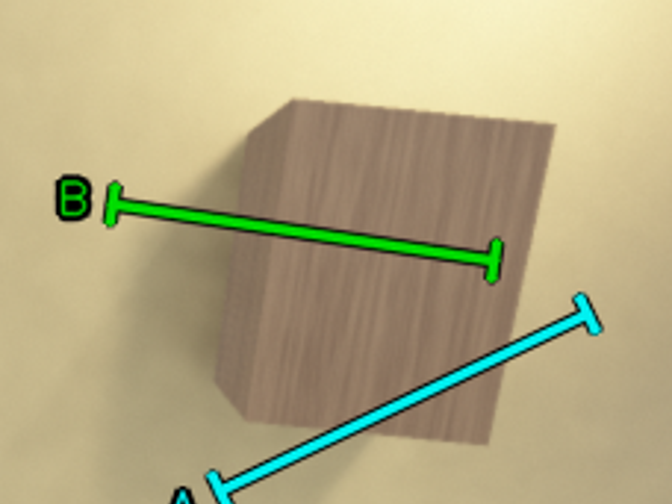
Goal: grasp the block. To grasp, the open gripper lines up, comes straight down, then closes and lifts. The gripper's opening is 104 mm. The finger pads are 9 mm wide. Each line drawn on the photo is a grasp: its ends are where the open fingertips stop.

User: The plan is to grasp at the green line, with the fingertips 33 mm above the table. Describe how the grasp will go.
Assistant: It's held firmly, and lifts cleanly.
